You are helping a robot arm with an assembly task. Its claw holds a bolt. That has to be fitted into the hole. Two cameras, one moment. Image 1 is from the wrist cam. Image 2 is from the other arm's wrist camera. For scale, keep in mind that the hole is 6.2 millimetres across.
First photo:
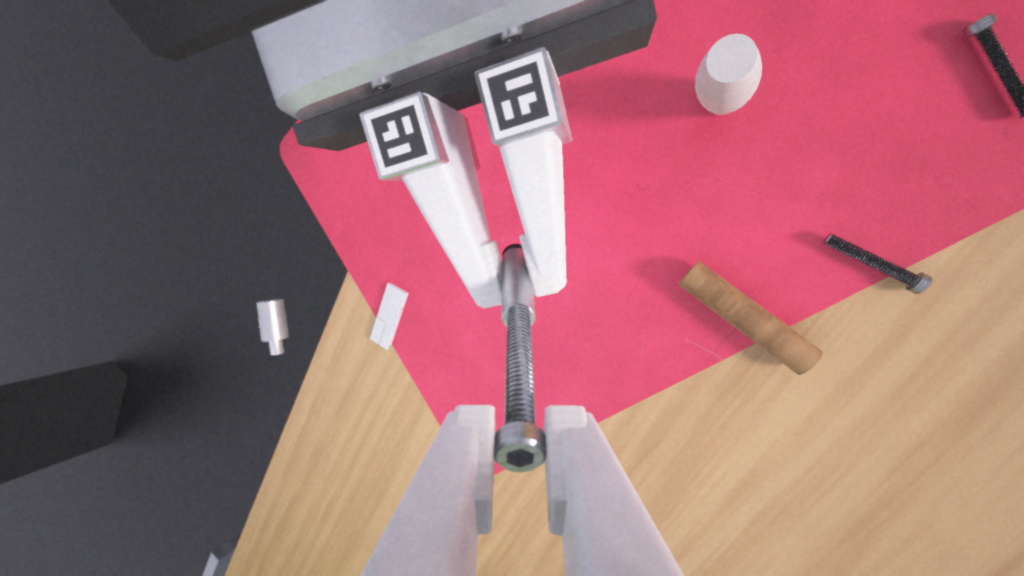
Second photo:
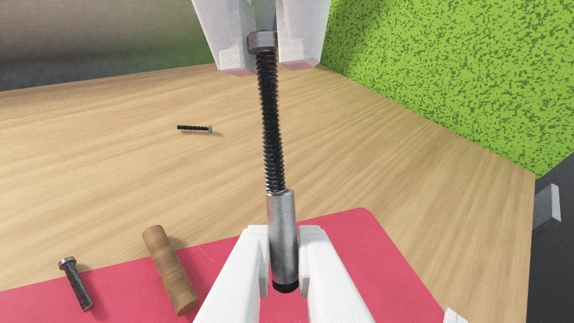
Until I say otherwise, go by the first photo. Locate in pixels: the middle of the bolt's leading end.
(518,311)
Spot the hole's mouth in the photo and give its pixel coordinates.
(518,319)
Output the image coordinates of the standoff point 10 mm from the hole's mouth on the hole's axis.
(519,346)
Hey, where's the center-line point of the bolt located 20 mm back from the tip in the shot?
(519,367)
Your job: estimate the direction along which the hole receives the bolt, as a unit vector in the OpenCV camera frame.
[-0.02, -0.60, 0.80]
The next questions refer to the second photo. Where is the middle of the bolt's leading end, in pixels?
(275,190)
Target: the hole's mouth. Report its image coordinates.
(279,190)
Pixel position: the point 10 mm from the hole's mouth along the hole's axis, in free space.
(277,158)
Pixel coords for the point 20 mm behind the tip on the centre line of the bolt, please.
(270,121)
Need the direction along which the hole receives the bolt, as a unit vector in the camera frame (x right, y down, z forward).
[0.07, 0.99, 0.12]
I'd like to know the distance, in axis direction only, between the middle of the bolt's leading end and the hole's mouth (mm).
1
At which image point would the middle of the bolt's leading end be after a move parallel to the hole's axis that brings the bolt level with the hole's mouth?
(276,193)
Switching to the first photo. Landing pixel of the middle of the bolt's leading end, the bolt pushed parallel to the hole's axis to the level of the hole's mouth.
(518,309)
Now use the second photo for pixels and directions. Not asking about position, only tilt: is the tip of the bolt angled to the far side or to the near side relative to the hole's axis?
Far side
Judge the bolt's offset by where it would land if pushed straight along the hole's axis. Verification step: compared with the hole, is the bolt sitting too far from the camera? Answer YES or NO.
NO
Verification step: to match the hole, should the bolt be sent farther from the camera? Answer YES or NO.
YES
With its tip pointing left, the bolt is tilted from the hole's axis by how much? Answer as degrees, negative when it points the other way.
0
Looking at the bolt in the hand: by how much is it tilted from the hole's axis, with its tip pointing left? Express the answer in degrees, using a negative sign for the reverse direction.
0
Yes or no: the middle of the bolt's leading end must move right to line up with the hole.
Yes
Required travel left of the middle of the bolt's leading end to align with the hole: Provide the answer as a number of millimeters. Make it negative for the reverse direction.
-1
